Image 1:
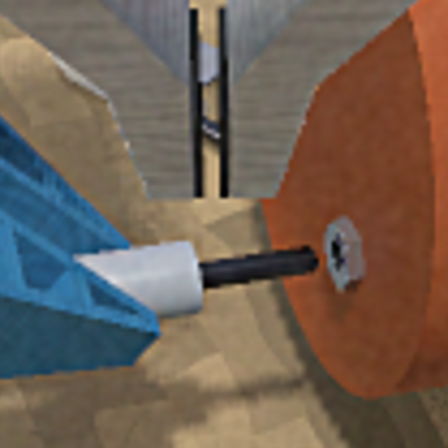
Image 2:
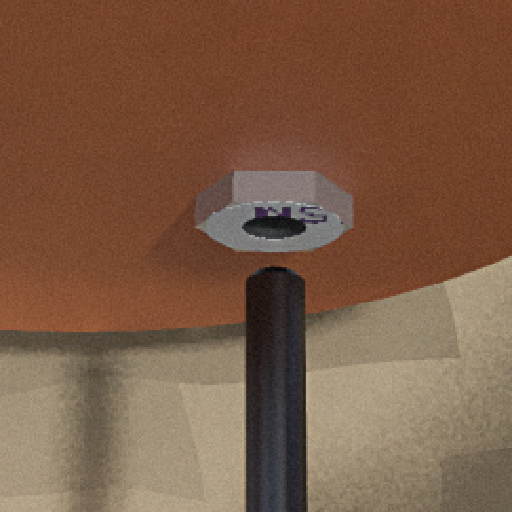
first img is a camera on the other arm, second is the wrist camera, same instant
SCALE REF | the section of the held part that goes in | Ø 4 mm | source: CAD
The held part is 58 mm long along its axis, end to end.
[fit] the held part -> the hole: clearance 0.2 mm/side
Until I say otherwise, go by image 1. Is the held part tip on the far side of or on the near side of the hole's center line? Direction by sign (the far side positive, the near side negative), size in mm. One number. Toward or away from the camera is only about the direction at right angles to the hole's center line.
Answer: 0

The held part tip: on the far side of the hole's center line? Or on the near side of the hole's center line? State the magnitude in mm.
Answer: 0 mm
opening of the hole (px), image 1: (336, 255)
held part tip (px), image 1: (314, 259)
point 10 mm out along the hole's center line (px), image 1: (269, 265)
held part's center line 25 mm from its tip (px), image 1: (143, 284)
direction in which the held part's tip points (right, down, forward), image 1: [0.97, -0.13, 0.19]
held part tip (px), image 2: (275, 273)
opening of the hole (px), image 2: (274, 227)
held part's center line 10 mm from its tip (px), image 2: (275, 421)
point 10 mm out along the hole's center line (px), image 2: (274, 371)
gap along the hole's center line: 3 mm
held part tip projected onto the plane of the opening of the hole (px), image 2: (275, 226)
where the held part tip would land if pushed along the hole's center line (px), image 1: (337, 255)

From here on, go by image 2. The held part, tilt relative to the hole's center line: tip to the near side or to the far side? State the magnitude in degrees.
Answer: 0°
